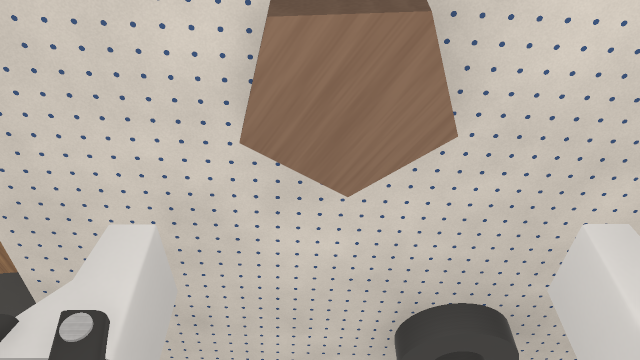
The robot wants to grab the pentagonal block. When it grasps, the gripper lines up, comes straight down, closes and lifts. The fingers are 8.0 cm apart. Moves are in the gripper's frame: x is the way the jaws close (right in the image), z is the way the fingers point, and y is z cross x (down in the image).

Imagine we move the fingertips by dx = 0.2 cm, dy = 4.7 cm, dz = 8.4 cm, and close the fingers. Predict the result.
It slips out as the fingers close.

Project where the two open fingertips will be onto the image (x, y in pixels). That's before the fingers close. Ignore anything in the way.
(247, 168) and (447, 168)

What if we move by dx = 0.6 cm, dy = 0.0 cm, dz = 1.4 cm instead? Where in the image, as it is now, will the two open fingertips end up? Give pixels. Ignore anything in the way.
(208, 212) and (565, 212)

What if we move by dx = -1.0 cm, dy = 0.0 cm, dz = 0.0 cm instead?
(118, 261) and (514, 260)
